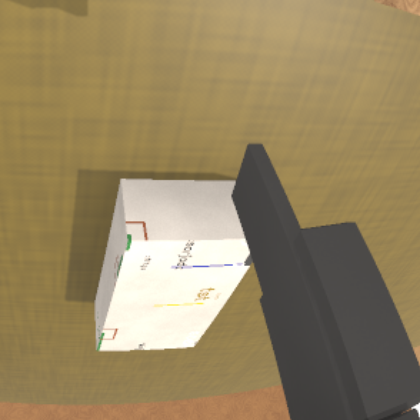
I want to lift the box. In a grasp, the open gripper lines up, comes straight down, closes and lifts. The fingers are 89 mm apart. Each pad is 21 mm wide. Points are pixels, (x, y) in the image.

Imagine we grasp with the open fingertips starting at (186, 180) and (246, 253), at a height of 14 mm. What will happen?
It slips out as the fingers close.
